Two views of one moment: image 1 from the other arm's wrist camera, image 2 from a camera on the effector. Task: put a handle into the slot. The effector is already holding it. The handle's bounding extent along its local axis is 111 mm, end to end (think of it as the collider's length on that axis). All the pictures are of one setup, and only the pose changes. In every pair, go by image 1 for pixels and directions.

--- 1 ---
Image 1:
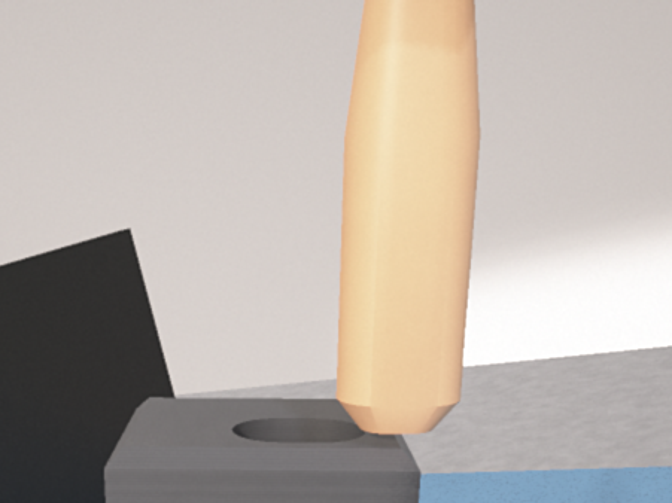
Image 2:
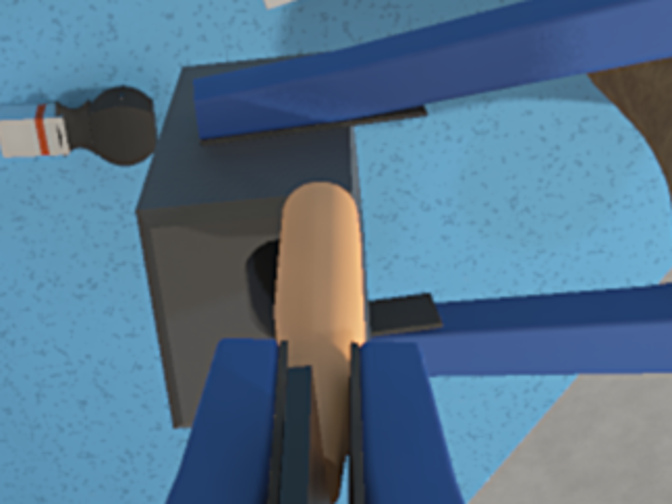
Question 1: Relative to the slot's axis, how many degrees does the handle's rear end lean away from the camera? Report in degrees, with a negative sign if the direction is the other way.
0

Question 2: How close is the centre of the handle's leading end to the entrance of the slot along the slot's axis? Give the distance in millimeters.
2.1 mm

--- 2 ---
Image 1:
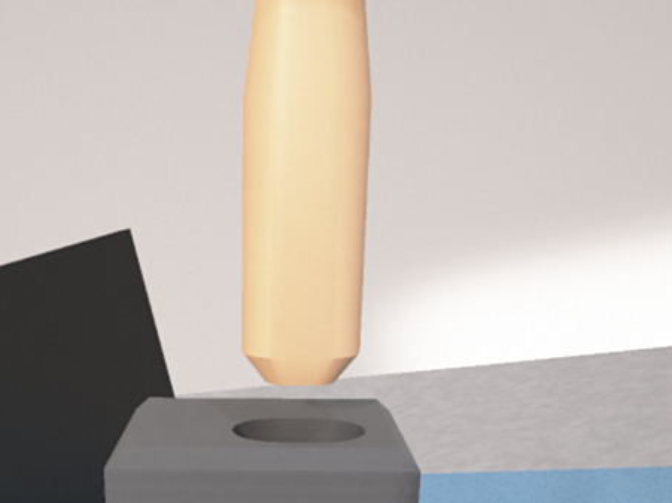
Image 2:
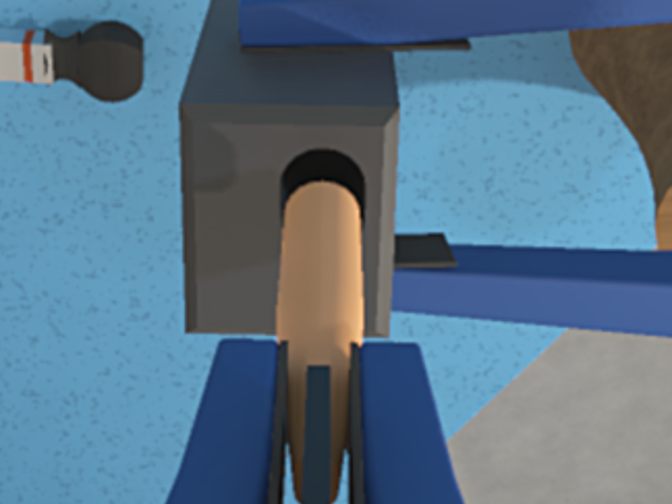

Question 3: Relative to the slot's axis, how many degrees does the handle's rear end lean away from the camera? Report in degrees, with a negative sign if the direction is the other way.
0

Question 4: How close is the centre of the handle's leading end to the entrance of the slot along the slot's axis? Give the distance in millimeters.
6.9 mm
